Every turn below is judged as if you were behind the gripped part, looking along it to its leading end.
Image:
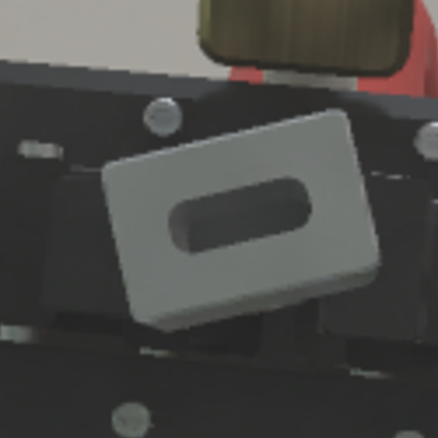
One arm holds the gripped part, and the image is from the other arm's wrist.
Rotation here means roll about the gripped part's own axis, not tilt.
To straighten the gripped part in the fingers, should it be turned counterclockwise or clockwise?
Counterclockwise

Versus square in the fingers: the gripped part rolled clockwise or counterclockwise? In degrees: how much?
Clockwise, 19°

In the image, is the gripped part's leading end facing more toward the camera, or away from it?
Toward
